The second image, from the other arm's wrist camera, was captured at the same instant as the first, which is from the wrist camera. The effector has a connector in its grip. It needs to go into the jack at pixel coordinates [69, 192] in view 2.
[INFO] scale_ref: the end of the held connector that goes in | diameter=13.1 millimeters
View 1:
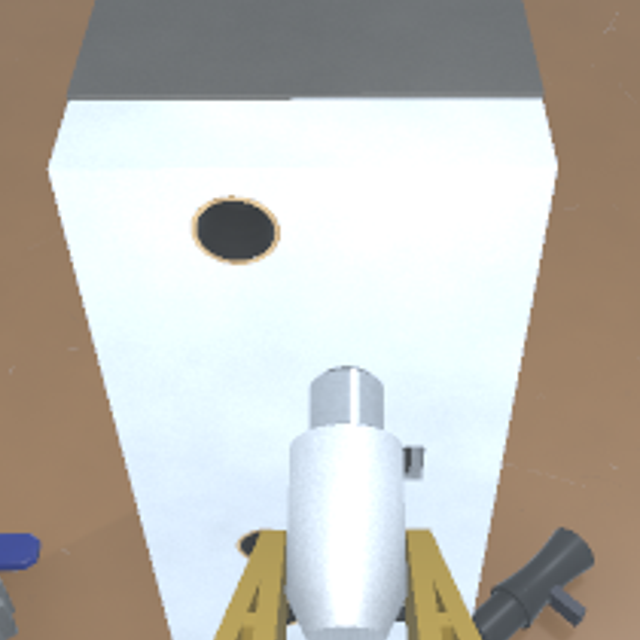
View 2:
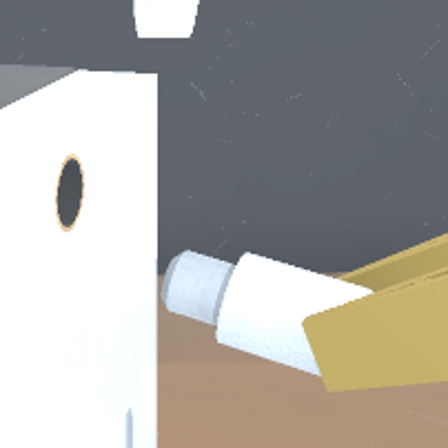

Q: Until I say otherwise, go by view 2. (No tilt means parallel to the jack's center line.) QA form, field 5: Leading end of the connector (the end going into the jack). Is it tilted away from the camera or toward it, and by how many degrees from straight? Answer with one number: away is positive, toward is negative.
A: -3.2°

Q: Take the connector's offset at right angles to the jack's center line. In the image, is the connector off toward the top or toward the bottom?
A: Bottom

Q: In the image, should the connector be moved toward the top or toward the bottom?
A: Top

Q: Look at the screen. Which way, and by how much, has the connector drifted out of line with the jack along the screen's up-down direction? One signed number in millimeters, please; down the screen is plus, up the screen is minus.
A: +15.0 mm

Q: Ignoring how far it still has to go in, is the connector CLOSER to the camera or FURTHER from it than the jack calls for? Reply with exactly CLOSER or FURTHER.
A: FURTHER

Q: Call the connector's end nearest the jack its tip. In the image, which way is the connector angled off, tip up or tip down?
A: Tip up
